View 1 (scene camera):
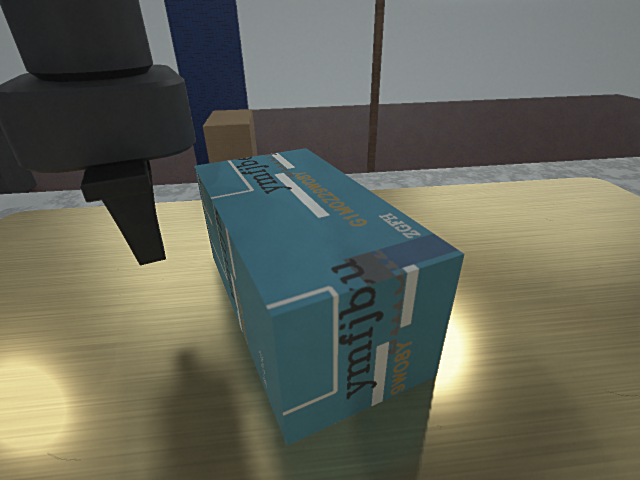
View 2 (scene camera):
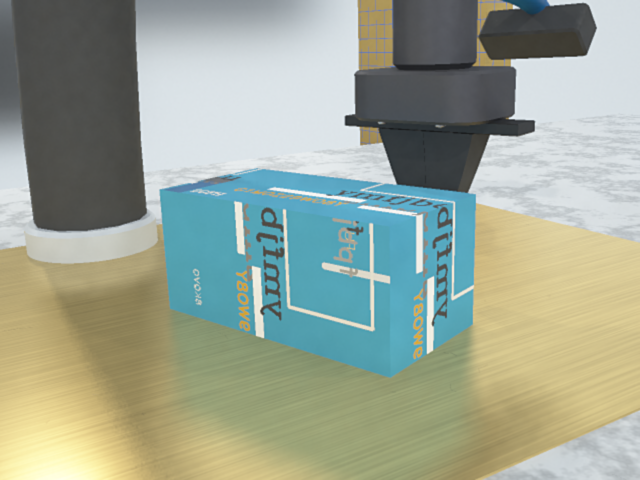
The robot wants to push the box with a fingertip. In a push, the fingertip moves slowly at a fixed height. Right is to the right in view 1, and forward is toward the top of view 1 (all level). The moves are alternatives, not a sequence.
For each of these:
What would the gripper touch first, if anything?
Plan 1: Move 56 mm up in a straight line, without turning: Nothing
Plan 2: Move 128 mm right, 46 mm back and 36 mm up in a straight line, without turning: The box
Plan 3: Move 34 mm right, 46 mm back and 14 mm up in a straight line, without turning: Nothing
